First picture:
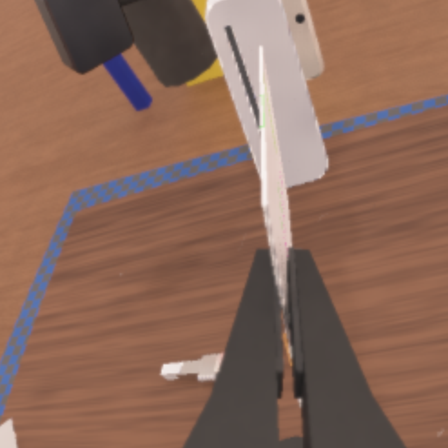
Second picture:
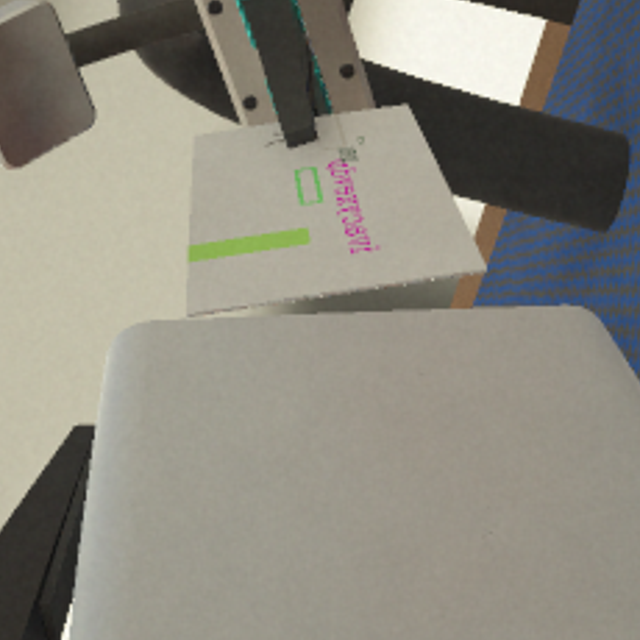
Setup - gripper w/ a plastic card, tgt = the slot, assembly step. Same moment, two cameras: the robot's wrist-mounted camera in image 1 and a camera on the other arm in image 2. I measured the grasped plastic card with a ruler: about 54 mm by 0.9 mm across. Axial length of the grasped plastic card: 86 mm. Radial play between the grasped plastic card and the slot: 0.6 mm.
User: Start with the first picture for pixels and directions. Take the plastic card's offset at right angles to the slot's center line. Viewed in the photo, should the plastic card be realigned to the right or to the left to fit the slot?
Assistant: Left
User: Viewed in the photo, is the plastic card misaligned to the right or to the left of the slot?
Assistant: Right
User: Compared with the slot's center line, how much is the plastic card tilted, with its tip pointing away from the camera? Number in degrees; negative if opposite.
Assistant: -1
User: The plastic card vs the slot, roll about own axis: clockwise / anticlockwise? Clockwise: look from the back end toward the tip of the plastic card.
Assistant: Clockwise
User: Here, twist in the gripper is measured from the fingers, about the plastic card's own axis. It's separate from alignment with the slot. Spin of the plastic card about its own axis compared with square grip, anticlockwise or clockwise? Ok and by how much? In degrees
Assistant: Anticlockwise, 11°
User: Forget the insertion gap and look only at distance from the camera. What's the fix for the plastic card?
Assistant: Move it away from the camera.
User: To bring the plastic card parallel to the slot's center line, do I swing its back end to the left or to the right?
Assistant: Right
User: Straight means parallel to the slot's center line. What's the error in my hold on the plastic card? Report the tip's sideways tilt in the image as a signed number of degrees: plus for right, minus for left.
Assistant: 2°
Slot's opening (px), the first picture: (252, 100)
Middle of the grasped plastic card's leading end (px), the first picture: (274, 129)
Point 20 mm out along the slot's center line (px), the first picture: (254, 124)
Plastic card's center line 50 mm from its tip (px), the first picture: (280, 219)
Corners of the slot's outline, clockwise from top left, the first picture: (224, 28), (231, 26), (277, 166), (271, 167)
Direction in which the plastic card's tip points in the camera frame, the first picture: [0.00, -0.54, 0.84]
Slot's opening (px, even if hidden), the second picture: (363, 347)
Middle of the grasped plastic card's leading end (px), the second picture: (337, 293)
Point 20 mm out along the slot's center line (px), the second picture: (347, 284)
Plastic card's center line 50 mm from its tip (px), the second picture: (313, 178)
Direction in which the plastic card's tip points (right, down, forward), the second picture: [0.11, 0.56, -0.82]
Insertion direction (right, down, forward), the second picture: [0.12, 0.53, -0.84]
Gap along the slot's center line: 29 mm
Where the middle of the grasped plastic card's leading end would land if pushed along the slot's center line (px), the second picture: (358, 382)
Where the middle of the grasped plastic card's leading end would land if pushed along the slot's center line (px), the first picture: (269, 94)
